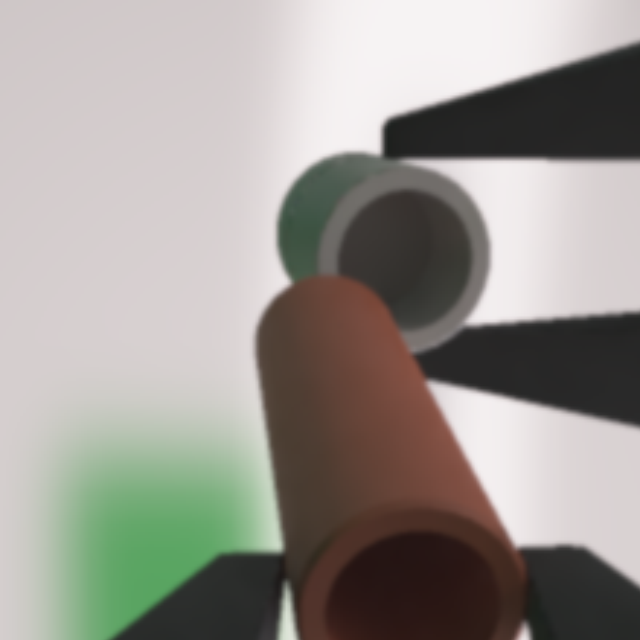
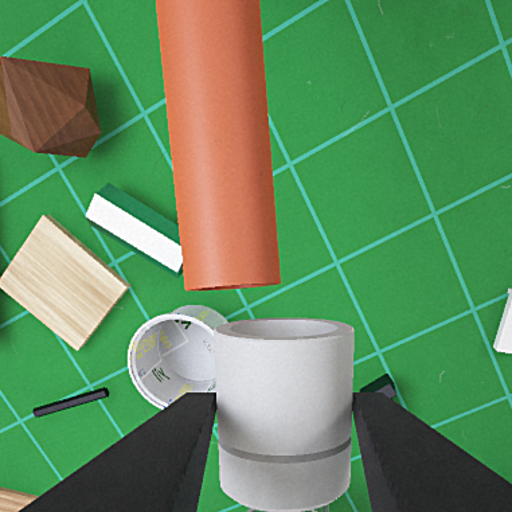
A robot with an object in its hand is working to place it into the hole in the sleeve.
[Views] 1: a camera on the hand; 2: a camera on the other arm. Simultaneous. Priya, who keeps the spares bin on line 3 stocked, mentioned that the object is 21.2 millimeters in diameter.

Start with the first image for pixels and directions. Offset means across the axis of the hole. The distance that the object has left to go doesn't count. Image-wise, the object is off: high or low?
Low

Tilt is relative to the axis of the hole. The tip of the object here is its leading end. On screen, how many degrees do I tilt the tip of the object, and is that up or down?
3.7°, down

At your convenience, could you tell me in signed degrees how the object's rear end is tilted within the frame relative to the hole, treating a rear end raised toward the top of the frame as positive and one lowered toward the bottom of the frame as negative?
-3.7°

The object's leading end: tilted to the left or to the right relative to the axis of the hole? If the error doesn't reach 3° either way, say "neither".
right

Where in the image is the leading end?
(325, 346)

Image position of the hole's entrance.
(405, 262)

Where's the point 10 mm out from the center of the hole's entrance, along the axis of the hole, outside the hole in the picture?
(425, 272)

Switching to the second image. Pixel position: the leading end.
(233, 287)

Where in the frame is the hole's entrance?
(283, 327)

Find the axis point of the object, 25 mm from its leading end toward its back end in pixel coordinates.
(222, 168)

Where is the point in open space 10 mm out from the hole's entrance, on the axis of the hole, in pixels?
(283, 276)

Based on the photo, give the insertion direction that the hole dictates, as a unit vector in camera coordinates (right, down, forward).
[0.01, 0.96, 0.28]

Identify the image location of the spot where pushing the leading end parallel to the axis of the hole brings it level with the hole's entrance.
(234, 317)

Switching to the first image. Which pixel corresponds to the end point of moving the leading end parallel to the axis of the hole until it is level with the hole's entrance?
(316, 337)

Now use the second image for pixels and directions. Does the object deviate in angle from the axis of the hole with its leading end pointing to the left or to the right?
right
